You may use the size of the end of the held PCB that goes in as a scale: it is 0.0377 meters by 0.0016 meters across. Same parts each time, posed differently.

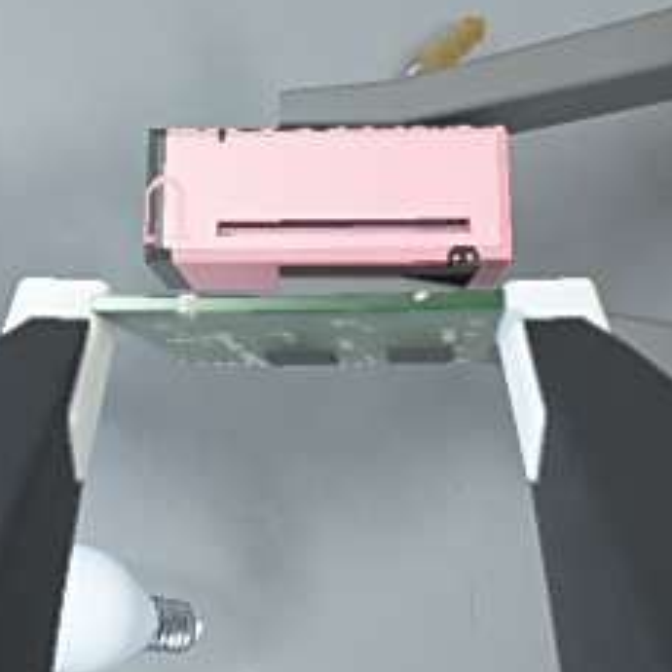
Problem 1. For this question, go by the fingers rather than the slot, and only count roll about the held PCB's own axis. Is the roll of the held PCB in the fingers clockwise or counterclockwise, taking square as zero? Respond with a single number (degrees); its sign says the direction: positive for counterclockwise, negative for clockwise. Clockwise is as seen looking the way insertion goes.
0.0

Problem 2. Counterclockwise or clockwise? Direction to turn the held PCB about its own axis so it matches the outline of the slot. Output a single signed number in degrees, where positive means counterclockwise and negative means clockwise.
0.0

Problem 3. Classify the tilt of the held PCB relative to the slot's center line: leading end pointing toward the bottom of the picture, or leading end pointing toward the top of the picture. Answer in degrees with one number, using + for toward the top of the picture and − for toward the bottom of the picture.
0.0

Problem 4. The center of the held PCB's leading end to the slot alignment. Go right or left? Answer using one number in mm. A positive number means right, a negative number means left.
1.0
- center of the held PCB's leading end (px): x=336, y=358

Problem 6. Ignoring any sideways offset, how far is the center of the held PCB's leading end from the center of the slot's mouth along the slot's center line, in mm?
Hard to tell when looking along the axis: probably 21 to 41 mm. A look from the side would help.

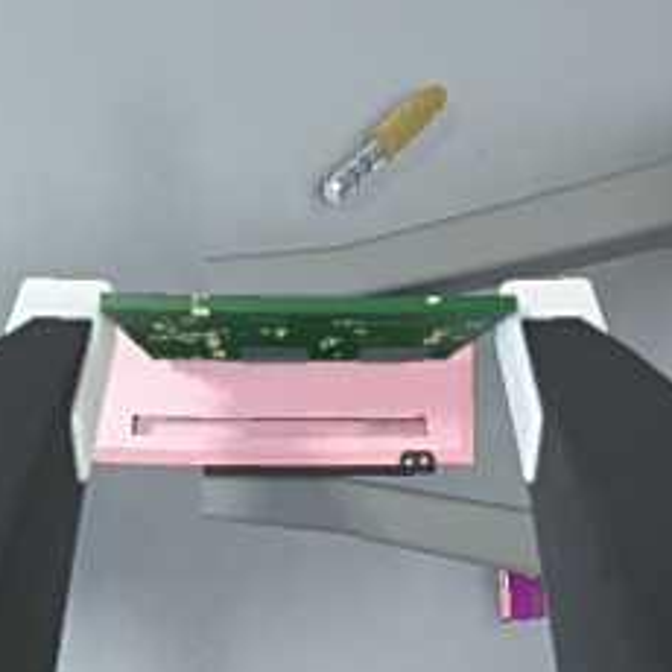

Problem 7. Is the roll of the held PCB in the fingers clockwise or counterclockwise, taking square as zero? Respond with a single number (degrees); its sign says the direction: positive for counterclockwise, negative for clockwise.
0.0

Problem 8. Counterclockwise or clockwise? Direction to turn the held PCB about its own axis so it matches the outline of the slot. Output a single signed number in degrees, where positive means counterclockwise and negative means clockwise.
0.0

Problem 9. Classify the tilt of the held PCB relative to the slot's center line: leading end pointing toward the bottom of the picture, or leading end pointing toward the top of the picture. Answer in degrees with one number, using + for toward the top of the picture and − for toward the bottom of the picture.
0.4

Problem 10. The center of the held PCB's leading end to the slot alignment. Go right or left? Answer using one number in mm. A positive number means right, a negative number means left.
-2.6
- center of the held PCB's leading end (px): x=299, y=356

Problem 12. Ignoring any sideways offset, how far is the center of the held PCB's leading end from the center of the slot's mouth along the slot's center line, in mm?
Hard to tell when looking along the axis: probably 0 to 18 mm. A look from the side would help.

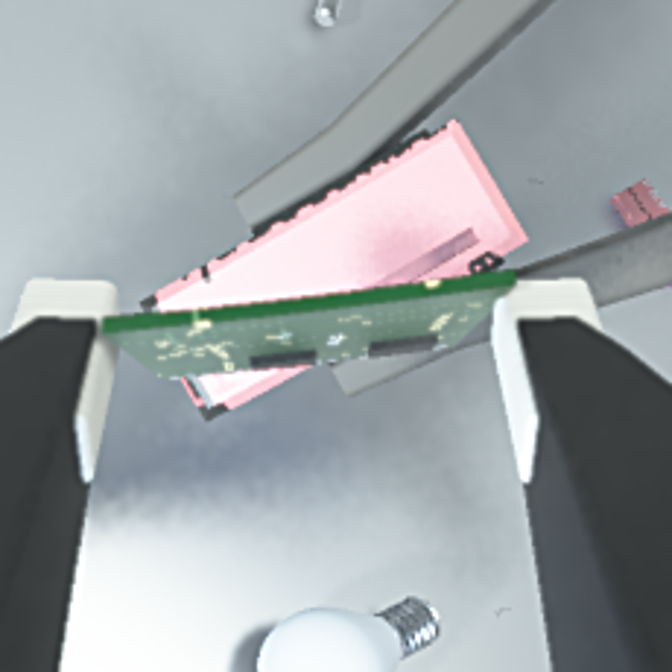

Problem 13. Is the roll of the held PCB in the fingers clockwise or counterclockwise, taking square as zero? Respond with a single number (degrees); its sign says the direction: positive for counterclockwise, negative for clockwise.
6.8

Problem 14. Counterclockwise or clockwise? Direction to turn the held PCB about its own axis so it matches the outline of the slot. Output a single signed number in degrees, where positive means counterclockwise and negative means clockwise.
22.4

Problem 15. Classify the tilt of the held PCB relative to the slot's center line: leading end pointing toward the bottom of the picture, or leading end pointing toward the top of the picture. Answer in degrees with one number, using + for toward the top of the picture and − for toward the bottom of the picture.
-12.6

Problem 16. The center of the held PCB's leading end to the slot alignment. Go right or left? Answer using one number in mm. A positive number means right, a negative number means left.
4.6
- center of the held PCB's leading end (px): x=308, y=359

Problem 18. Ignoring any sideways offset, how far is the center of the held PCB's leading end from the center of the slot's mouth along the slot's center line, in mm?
Hard to tell when looking along the axis: probably 22 to 42 mm. A look from the side would help.
